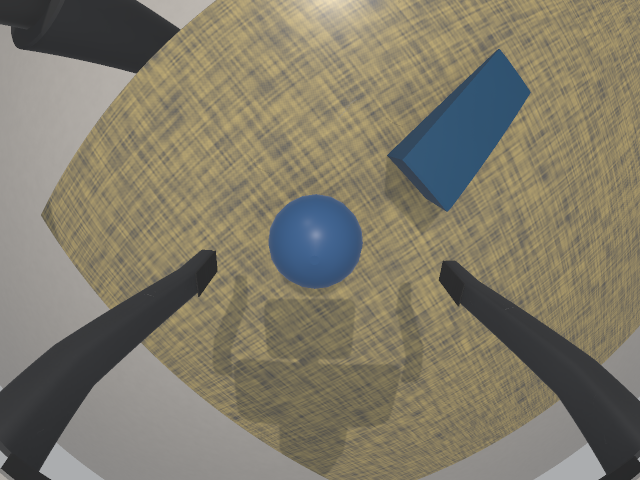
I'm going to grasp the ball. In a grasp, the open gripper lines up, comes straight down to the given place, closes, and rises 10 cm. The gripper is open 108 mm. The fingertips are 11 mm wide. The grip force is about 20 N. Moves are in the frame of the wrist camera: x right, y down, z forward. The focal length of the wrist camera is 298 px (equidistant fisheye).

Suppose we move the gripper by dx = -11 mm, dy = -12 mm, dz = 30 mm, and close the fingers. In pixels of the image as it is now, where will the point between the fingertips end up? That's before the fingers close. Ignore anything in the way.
[309, 240]

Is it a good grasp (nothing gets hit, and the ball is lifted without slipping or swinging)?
Yes.
